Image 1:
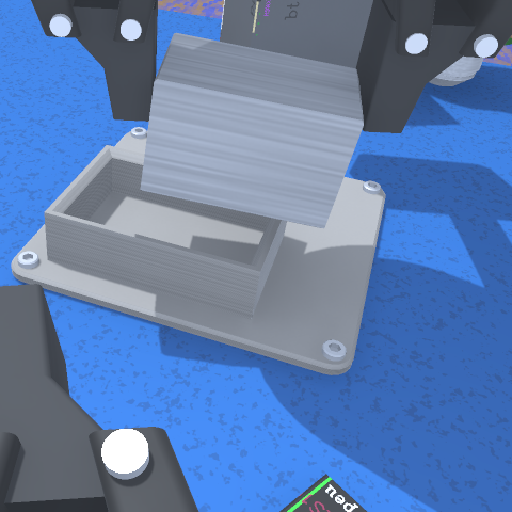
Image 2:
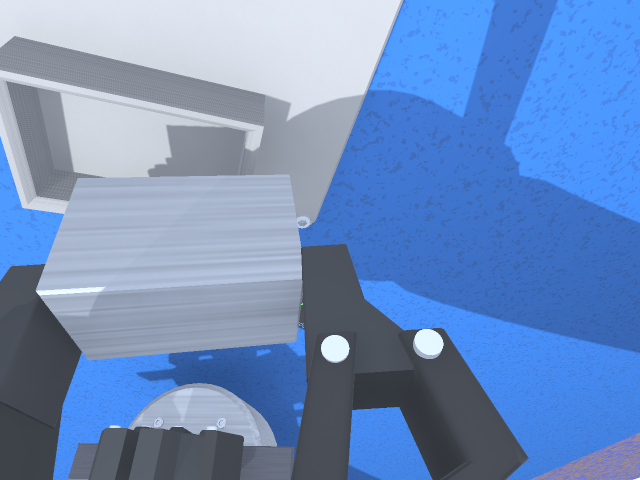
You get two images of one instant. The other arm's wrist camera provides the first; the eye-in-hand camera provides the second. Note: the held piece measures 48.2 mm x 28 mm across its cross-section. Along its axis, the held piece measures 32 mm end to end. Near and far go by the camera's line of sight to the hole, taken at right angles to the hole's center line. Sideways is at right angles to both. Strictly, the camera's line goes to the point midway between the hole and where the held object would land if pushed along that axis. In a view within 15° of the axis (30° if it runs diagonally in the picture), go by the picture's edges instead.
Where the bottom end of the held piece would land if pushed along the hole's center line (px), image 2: (201, 185)
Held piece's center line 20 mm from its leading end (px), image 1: (252, 116)
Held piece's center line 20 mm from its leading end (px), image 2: (191, 277)

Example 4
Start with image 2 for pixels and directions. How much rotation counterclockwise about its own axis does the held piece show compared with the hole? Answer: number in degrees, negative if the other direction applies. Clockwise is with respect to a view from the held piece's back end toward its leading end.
11
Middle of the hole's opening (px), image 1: (174, 200)

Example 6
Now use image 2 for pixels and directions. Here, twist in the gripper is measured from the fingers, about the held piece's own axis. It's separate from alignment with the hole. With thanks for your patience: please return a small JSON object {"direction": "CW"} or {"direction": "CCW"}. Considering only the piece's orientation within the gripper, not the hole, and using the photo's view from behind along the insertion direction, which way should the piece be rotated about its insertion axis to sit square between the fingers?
{"direction": "CCW"}

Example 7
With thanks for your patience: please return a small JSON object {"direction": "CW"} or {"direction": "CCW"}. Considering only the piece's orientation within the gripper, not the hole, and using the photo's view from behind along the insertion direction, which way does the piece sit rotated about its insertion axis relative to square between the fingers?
{"direction": "CW"}
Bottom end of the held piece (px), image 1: (236, 180)

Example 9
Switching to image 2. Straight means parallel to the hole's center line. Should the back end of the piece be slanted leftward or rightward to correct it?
It should be slanted leftward.

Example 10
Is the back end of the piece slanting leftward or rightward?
It slants rightward.

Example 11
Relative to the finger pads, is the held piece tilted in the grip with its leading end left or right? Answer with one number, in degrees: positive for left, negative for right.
5

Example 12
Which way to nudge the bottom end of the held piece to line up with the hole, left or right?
Left

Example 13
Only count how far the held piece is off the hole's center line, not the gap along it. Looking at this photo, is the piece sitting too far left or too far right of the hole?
It's sitting too far right.
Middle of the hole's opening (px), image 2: (135, 169)
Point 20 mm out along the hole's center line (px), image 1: (179, 140)
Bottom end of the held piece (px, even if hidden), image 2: (195, 215)
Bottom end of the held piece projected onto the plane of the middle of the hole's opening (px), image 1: (230, 218)
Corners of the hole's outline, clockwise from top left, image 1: (112, 152), (279, 193), (250, 260), (61, 208)
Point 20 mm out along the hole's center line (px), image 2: (115, 220)

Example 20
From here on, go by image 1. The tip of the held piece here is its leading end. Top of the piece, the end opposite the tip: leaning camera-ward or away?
Camera-ward
